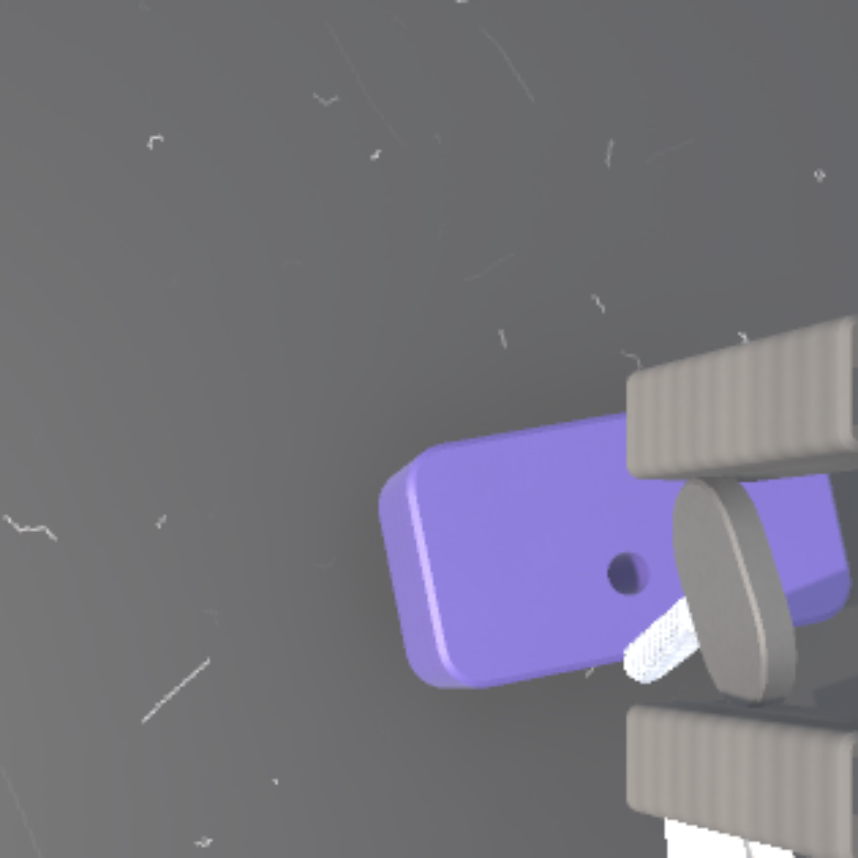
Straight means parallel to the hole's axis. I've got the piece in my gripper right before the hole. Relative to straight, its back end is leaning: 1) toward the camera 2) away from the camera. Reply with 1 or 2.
1

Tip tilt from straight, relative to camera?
5° away from the camera.

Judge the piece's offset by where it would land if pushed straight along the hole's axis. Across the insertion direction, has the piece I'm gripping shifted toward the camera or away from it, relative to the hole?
It has shifted toward the camera.

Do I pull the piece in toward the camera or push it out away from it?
Push it out away from the camera, 5.0 mm.

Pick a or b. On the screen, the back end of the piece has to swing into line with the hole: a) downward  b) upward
a

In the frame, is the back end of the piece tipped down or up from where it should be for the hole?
up

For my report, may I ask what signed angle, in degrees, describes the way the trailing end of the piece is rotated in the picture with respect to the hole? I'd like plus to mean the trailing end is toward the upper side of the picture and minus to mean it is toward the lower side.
+12°

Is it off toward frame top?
No
